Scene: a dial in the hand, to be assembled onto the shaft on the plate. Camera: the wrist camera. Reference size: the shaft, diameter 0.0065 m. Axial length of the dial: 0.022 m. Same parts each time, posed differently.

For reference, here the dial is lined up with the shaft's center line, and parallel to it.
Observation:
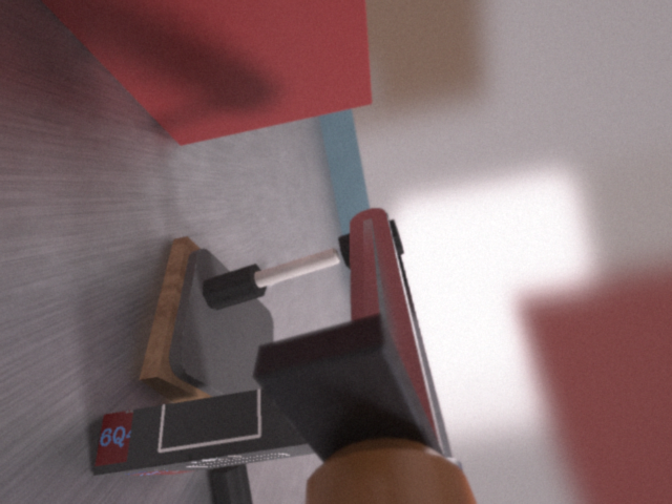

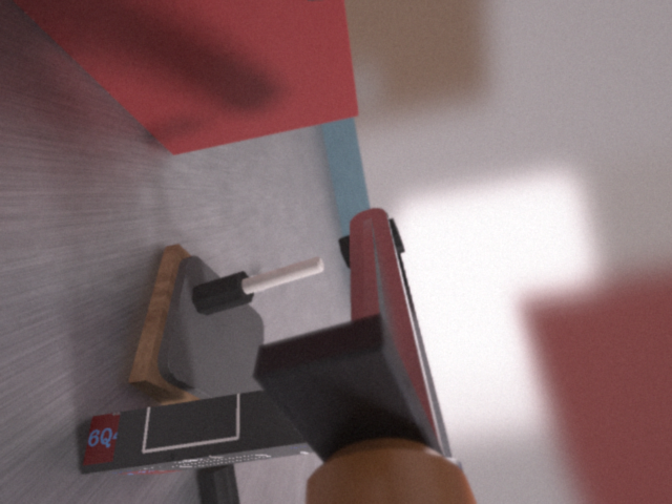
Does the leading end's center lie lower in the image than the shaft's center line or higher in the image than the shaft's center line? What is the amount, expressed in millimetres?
0.6 mm higher
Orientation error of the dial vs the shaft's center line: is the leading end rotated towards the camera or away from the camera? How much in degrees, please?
0 degrees
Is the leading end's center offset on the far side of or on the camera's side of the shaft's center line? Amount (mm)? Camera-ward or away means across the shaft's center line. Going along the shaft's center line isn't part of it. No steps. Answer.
3.9 mm to the camera's side
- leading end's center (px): (345, 254)
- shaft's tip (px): (321, 263)
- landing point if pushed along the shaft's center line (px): (318, 262)

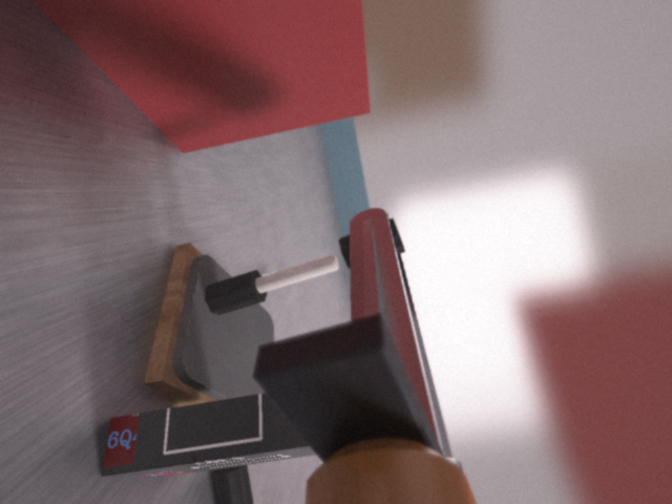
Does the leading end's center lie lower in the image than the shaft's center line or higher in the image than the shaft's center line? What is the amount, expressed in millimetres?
1.7 mm higher
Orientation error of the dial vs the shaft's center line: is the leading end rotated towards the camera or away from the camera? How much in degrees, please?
0 degrees
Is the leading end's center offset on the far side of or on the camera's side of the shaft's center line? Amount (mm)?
4.0 mm to the camera's side
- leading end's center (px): (345, 254)
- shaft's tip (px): (336, 261)
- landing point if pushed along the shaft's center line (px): (333, 258)

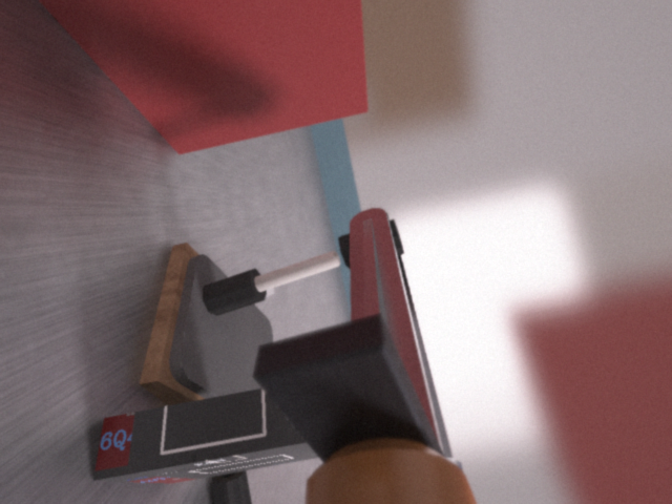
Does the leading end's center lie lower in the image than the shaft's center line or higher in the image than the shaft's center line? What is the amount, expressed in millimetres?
0.9 mm higher
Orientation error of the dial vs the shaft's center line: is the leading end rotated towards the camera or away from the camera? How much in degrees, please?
2 degrees away
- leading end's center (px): (344, 253)
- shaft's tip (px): (338, 257)
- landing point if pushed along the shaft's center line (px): (336, 255)
